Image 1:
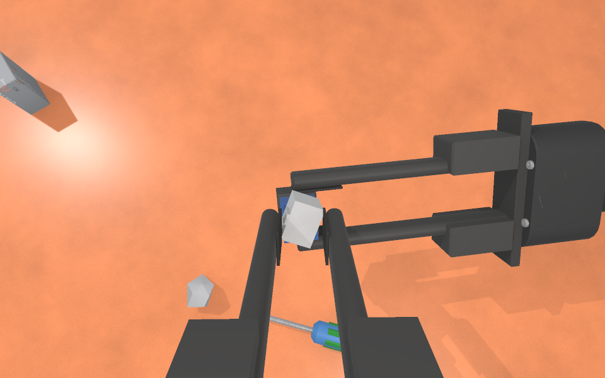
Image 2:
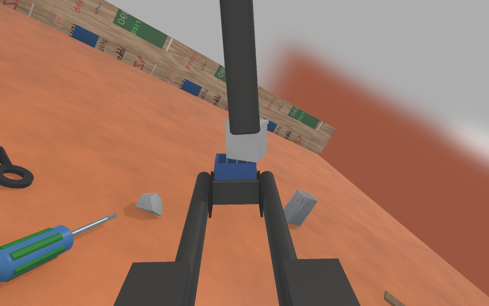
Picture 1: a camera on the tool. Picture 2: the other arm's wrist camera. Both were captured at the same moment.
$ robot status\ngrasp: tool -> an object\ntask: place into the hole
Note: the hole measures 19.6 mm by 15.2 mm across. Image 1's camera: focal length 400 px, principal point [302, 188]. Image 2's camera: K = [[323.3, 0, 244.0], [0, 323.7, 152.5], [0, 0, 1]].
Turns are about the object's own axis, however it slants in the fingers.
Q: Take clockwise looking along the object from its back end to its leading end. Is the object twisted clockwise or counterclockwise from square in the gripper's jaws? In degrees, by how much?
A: clockwise, 21 degrees
